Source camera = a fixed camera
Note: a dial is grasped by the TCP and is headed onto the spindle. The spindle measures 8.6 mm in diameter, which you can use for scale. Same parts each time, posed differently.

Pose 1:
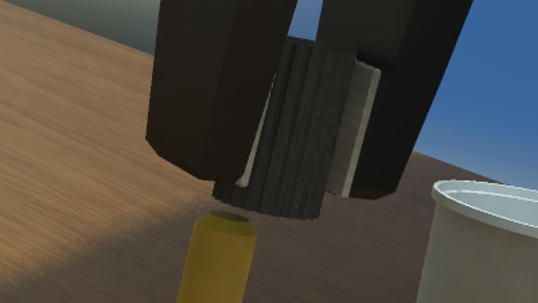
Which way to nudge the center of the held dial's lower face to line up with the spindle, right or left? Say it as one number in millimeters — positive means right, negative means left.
-4.4
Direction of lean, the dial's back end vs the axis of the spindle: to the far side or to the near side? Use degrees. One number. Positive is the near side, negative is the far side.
-1.0
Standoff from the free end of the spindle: 2.0 mm

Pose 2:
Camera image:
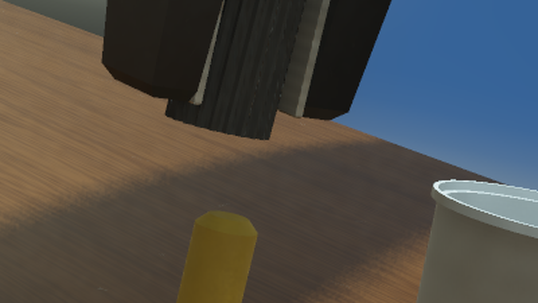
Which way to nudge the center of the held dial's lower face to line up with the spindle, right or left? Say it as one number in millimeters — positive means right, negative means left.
4.3
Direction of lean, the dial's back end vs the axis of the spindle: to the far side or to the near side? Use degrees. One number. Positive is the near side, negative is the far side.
-2.8
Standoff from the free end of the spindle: 10.5 mm

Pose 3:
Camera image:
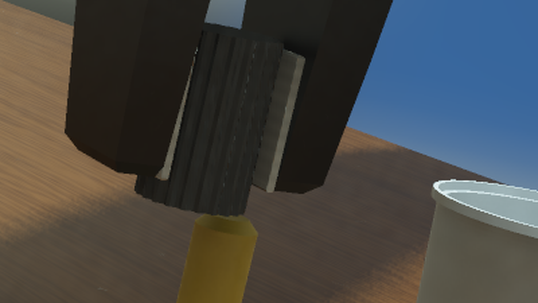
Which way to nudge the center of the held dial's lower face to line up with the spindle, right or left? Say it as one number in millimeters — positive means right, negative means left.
5.5
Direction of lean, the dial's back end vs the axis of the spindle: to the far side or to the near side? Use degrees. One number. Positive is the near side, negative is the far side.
-0.1
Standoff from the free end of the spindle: 2.4 mm

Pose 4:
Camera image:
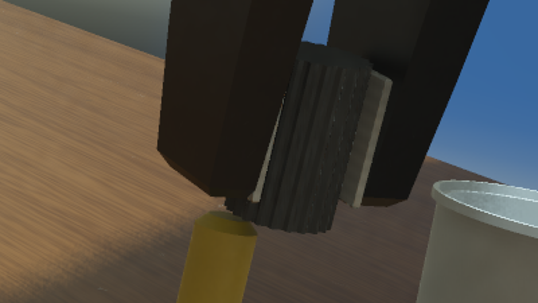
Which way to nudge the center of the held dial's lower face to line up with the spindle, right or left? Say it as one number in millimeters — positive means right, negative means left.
-6.3
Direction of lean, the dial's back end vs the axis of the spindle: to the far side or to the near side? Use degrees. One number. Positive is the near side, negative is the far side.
5.5
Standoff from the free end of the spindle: 1.3 mm

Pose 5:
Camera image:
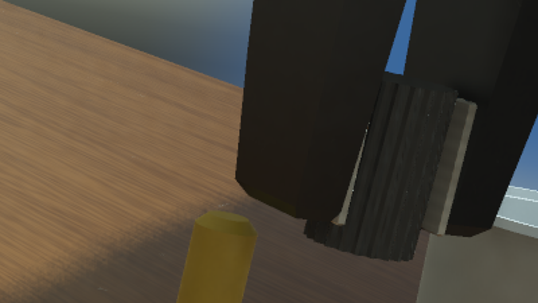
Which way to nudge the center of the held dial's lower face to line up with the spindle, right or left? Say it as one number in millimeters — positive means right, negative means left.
-17.4
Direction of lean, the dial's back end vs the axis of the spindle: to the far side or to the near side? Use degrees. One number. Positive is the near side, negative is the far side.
-0.2
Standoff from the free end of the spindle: 0.2 mm

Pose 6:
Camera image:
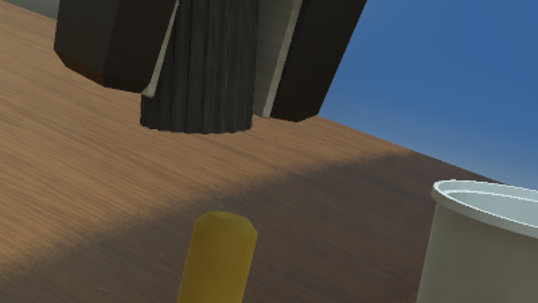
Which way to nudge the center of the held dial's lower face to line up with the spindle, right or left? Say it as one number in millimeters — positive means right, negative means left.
7.0
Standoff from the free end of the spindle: 11.4 mm

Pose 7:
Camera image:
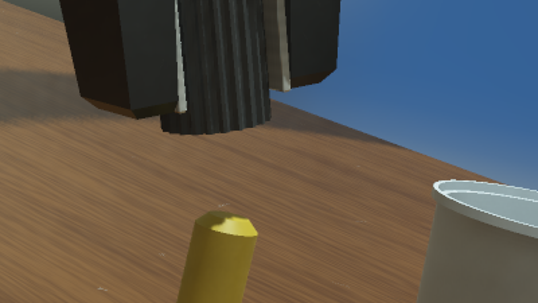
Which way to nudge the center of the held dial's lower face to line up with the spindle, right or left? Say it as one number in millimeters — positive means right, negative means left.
4.4
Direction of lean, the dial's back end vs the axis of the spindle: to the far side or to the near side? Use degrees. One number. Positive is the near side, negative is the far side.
4.2
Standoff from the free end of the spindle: 11.7 mm
